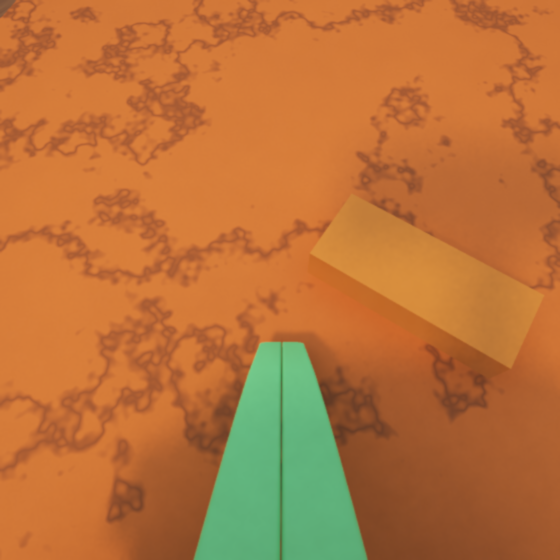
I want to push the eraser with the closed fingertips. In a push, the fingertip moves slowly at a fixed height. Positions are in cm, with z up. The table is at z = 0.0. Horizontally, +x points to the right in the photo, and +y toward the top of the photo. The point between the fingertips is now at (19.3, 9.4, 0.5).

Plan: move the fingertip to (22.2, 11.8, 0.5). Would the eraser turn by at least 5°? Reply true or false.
true

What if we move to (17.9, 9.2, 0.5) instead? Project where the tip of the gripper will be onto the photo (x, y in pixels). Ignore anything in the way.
(226, 357)
